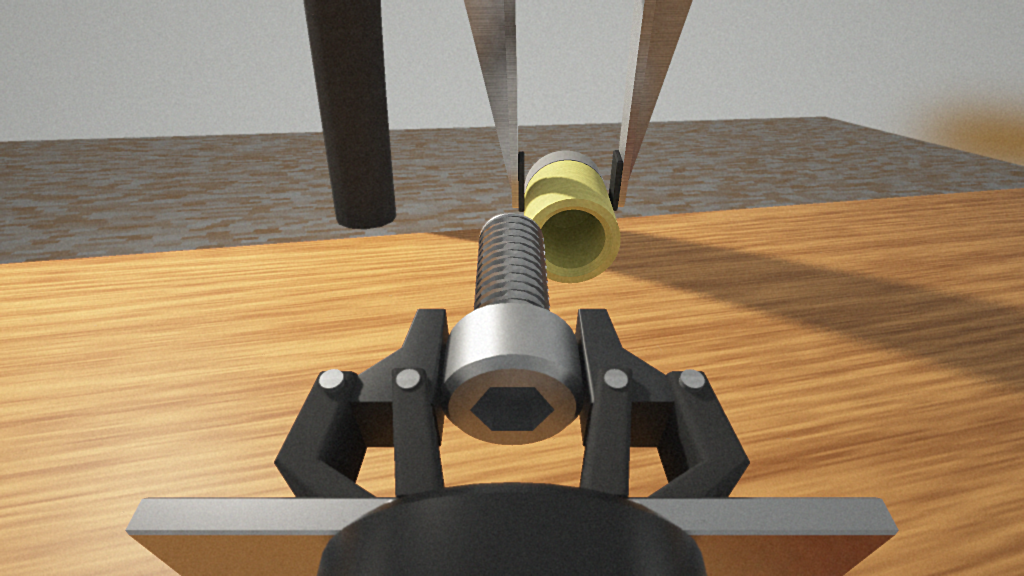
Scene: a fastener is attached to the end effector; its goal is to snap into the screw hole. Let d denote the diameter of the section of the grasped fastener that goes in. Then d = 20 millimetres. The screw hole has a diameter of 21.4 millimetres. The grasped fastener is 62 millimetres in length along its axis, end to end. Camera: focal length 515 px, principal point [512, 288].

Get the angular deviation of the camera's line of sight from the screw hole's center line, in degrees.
29
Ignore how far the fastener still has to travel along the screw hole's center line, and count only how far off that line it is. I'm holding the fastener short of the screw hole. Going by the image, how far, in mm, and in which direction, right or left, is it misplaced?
18.7 mm, left
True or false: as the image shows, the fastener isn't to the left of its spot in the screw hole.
False
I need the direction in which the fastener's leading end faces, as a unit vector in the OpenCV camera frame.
[0.00, -0.66, 0.75]
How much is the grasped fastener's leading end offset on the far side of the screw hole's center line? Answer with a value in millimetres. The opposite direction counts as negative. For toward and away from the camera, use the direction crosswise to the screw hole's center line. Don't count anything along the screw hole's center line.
-6.2
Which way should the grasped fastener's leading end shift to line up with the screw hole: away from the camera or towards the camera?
away
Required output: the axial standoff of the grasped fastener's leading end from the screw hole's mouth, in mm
6.3
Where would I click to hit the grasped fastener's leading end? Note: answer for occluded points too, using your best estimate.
[511, 238]
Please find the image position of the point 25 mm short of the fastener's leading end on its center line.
[511, 293]
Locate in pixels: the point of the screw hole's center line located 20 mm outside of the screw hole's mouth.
[577, 277]
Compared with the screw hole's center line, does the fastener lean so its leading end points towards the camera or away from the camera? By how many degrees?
7° towards
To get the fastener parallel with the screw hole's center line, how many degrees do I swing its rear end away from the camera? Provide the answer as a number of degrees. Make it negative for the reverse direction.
-7
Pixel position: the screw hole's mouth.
[572, 243]
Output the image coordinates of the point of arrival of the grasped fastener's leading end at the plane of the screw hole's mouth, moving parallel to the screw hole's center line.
[511, 229]
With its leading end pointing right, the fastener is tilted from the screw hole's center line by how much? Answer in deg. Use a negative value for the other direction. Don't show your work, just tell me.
-1
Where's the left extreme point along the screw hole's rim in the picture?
[538, 245]
